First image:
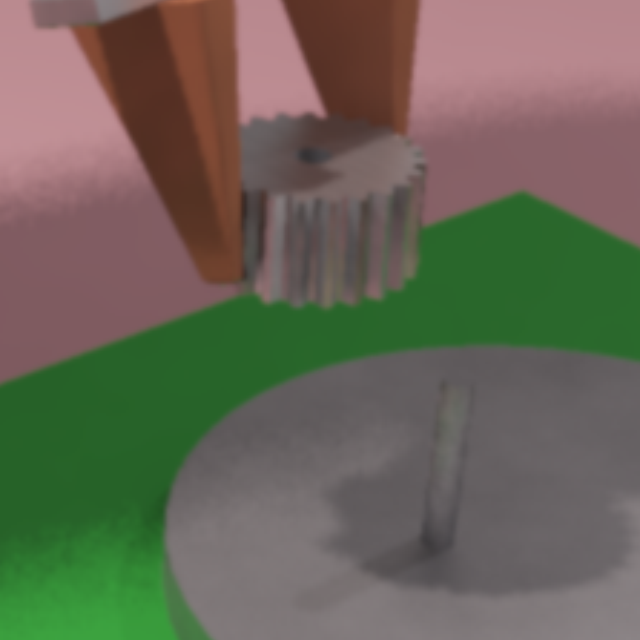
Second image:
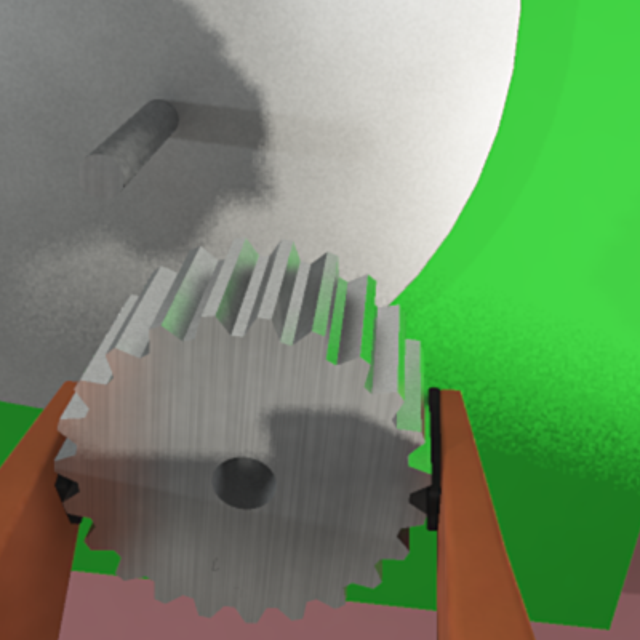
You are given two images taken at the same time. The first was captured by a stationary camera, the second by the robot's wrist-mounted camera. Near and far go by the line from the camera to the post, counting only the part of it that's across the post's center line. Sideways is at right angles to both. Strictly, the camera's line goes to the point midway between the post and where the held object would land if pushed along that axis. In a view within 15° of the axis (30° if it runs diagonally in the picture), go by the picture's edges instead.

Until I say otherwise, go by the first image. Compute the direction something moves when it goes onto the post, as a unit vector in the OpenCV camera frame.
[-0.01, 0.87, 0.49]
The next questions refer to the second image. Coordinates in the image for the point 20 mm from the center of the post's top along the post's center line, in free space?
[59, 218]
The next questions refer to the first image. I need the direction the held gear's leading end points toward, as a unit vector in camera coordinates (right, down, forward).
[0.02, 0.89, 0.46]
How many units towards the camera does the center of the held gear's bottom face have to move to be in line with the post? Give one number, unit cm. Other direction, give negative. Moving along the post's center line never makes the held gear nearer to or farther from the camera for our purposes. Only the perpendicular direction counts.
-1.21
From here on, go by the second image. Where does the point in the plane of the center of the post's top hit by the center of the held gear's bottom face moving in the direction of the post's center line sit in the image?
[292, 298]
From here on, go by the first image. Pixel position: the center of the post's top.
[458, 378]
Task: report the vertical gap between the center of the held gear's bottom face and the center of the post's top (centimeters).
3.06 cm
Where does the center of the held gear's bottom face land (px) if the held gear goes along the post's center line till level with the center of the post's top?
[294, 390]
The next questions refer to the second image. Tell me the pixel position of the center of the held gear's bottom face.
[268, 387]
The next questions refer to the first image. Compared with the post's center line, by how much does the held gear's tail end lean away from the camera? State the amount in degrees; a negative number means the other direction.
1
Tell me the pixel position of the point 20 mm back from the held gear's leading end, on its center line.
[312, 164]
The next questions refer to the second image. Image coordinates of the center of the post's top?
[100, 176]
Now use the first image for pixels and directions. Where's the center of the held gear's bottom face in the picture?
[307, 257]
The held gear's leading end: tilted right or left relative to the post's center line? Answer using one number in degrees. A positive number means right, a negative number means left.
2
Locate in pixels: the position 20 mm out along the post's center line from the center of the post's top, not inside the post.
[469, 293]
